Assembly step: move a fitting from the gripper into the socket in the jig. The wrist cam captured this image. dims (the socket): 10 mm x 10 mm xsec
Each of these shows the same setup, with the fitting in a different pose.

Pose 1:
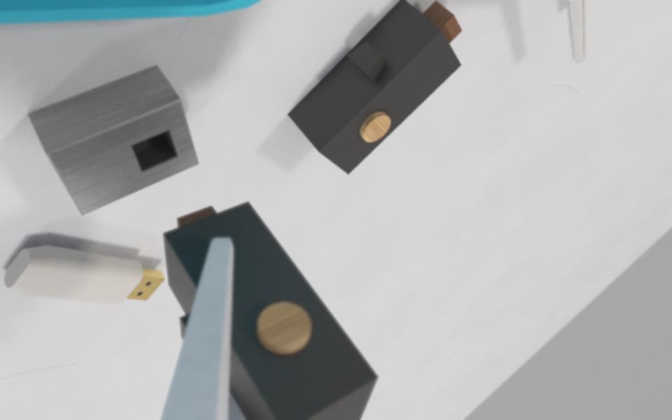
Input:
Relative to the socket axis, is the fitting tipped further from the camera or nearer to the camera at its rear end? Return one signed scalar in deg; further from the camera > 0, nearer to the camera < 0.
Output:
0
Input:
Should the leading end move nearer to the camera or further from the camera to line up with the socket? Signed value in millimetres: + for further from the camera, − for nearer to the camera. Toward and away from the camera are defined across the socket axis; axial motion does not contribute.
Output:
-6.0
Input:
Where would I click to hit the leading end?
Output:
[194, 223]
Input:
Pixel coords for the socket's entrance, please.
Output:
[155, 151]
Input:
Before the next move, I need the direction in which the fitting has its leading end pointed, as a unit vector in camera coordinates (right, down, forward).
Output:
[-0.56, -0.66, 0.50]

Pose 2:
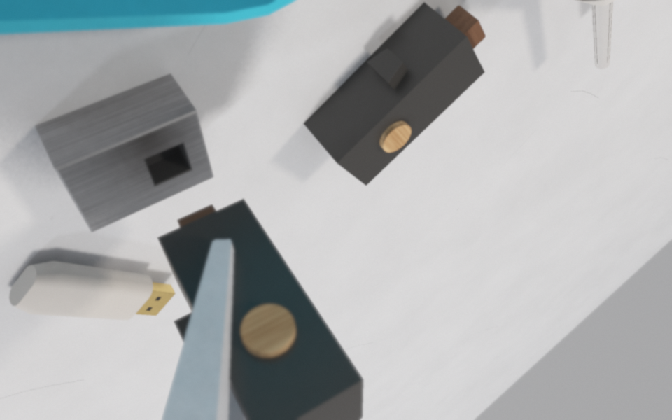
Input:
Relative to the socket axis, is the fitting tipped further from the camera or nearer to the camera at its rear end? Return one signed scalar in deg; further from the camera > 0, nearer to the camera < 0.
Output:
-2
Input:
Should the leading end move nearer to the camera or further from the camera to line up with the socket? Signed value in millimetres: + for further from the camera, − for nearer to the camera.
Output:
-10.2
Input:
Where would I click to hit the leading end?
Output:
[198, 222]
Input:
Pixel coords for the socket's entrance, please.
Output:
[169, 164]
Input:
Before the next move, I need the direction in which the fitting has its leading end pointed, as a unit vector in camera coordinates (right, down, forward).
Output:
[-0.51, -0.66, 0.55]

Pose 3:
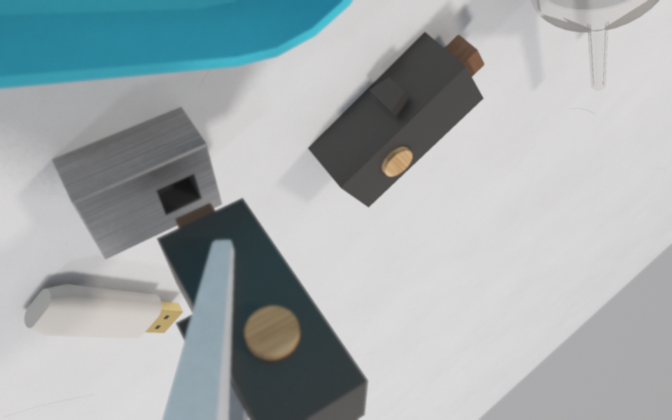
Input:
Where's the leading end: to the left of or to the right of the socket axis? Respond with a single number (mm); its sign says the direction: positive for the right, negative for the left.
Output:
0.0
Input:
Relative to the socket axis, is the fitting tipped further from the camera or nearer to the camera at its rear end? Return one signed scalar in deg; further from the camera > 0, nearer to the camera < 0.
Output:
0
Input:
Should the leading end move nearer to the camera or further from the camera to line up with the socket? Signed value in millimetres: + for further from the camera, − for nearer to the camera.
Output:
0.0
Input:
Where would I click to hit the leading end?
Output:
[196, 221]
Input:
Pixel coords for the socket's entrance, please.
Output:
[179, 194]
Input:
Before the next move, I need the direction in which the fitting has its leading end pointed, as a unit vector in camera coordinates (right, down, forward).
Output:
[-0.53, -0.67, 0.52]

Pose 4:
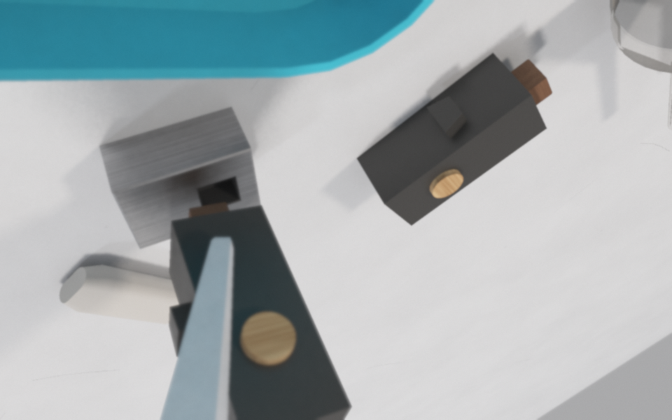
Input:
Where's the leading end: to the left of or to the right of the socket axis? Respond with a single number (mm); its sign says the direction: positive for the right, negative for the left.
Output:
-5.1
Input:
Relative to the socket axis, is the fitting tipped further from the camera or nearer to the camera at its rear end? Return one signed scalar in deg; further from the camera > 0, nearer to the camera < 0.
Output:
0
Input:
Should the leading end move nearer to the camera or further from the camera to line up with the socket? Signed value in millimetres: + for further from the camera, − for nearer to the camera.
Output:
-0.3
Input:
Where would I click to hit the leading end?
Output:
[206, 216]
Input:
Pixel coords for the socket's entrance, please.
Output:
[219, 195]
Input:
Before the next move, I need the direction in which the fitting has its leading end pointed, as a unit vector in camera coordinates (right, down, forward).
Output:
[-0.39, -0.74, 0.55]

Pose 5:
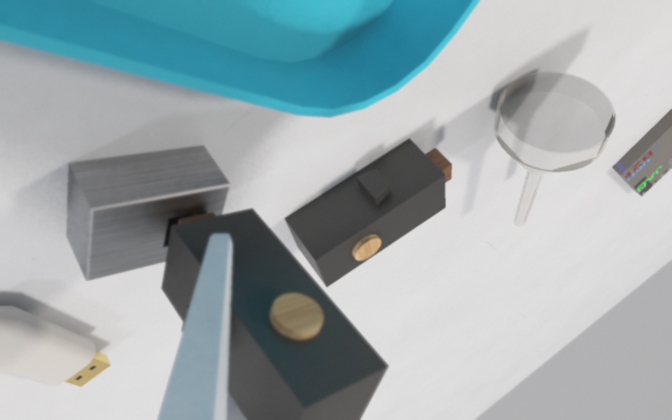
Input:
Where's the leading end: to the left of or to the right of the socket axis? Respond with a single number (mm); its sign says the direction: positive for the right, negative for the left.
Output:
+1.7
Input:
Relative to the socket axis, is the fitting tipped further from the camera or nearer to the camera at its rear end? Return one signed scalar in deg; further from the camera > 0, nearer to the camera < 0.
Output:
-3
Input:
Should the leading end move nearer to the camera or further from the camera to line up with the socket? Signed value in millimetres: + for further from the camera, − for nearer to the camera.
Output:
+0.2
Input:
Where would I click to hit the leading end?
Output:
[193, 229]
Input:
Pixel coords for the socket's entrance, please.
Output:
[185, 229]
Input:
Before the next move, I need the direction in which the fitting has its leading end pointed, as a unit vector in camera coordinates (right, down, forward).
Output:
[-0.59, -0.60, 0.53]

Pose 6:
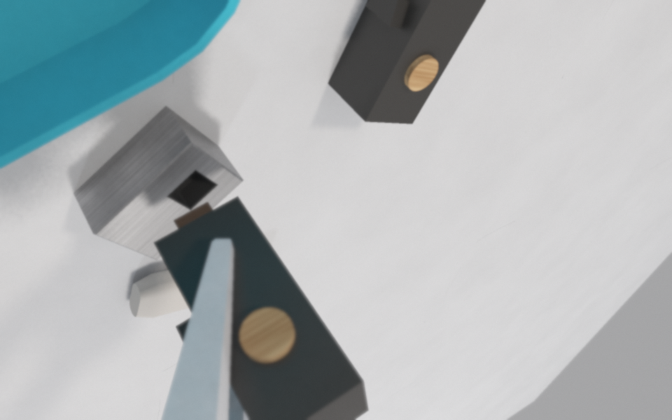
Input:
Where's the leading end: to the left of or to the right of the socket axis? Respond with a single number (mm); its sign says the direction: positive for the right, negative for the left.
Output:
-3.6
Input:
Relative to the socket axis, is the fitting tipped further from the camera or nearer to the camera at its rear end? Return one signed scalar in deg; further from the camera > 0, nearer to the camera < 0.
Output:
0
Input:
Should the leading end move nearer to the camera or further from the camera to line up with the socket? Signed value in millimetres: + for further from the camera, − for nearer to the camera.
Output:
+3.1
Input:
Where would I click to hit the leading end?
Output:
[195, 220]
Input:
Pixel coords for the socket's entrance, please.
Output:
[193, 190]
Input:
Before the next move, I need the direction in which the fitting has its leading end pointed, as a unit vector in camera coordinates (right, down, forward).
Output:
[-0.53, -0.67, 0.52]

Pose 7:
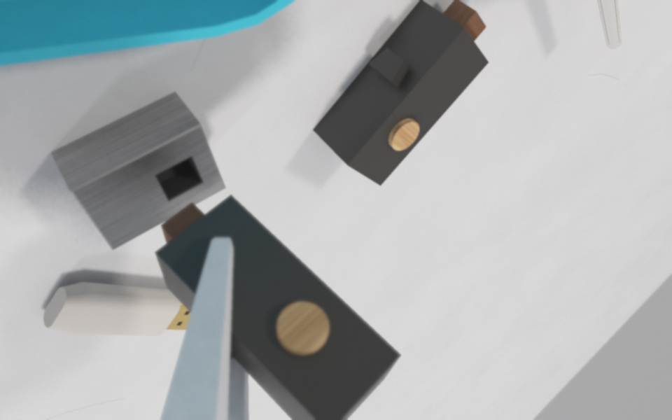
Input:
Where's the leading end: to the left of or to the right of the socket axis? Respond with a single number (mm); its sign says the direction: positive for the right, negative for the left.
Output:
-6.3
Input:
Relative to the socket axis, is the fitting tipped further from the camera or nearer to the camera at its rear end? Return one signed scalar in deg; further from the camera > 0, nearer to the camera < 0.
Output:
+16
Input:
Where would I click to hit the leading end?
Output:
[178, 222]
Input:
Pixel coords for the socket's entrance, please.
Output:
[180, 179]
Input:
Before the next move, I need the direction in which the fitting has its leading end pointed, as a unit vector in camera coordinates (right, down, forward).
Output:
[-0.72, -0.64, 0.28]

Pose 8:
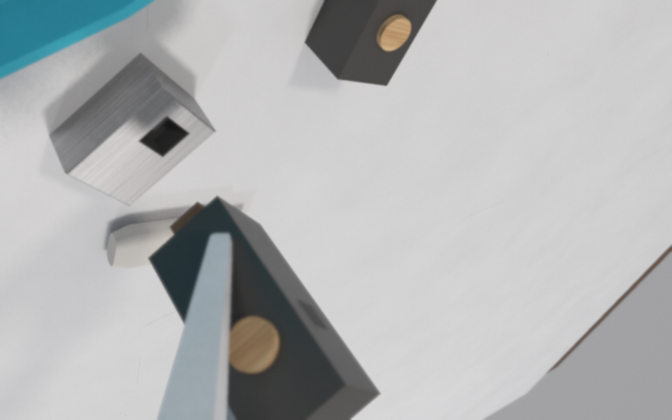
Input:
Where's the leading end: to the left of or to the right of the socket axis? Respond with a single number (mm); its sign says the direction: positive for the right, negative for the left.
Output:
-4.0
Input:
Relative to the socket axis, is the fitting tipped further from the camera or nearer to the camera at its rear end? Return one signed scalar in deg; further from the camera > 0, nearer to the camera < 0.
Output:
0
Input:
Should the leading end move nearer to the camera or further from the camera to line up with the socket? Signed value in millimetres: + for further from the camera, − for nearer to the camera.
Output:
-1.3
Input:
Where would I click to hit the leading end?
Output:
[194, 219]
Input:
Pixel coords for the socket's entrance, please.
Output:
[164, 137]
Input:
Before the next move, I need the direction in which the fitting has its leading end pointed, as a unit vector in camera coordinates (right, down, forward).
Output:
[-0.54, -0.67, 0.51]
